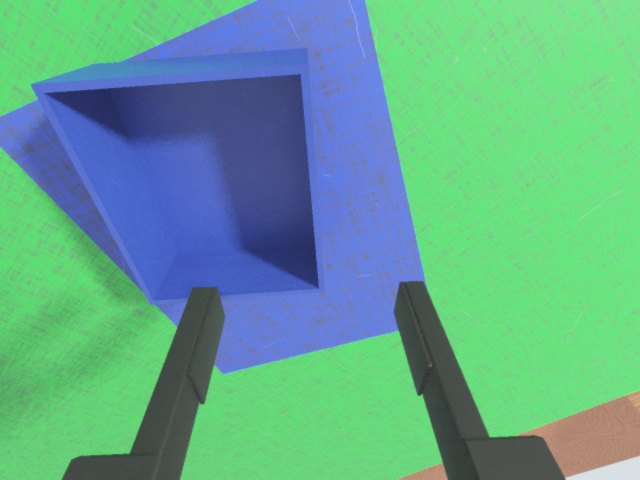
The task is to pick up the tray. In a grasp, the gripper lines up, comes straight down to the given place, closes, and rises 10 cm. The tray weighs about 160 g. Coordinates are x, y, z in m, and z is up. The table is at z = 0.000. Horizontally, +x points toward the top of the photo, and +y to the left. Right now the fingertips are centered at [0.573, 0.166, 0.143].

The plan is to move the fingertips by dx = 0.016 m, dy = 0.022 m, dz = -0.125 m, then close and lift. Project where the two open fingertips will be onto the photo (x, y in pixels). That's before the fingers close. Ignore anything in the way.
[221, 139] and [321, 138]

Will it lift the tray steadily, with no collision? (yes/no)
yes

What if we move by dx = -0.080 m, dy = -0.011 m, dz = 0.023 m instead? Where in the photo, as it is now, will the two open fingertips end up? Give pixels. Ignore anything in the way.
[268, 459] and [407, 453]

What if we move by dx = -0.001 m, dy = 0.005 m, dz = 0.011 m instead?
[202, 328] and [389, 322]

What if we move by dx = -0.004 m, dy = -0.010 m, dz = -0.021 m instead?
[256, 270] and [405, 266]

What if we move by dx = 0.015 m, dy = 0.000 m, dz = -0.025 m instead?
[227, 229] and [387, 225]

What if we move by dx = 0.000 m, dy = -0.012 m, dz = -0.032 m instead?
[264, 247] and [407, 244]

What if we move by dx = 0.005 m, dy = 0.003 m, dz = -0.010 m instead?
[216, 274] and [384, 269]

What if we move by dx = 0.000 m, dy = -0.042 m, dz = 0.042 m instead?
[349, 416] and [583, 406]

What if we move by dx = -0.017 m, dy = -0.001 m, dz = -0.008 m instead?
[236, 314] and [389, 309]
